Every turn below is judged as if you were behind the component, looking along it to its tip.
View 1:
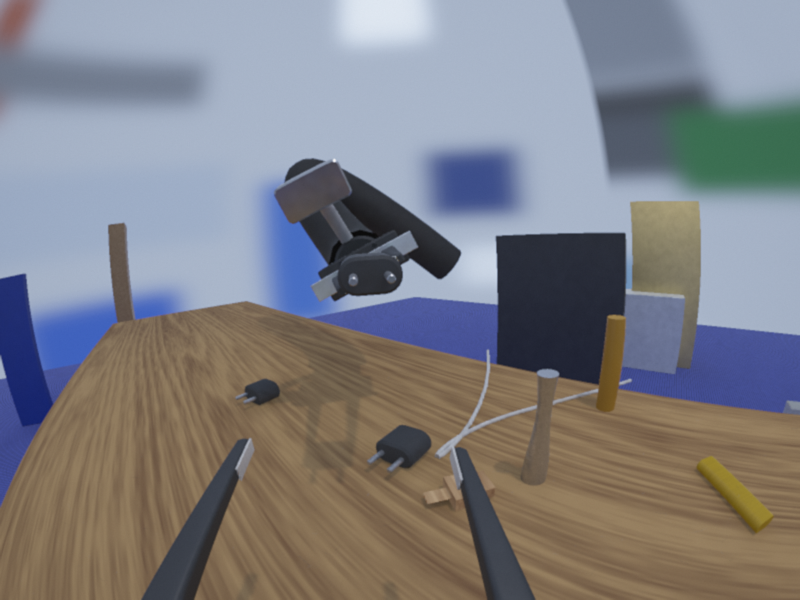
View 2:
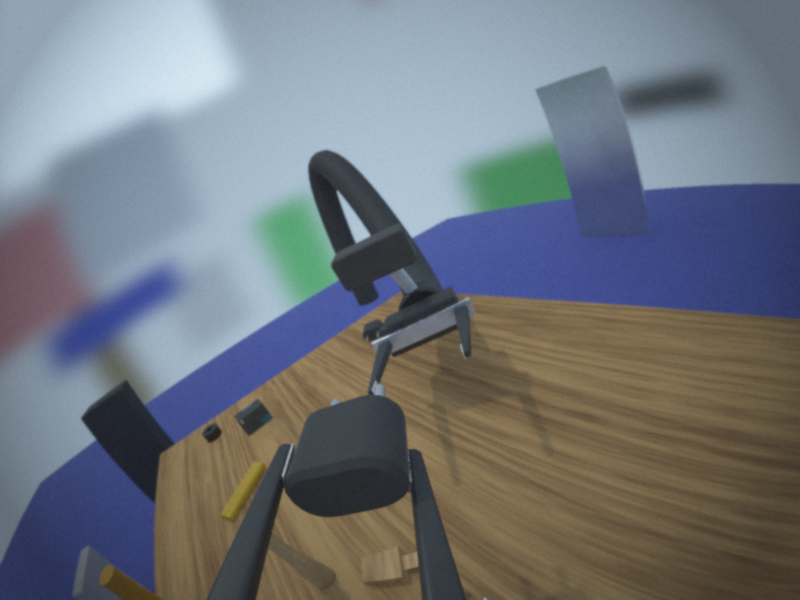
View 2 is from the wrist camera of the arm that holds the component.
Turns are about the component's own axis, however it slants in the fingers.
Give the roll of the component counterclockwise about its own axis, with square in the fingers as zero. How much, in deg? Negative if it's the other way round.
25
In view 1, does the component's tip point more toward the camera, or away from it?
Toward
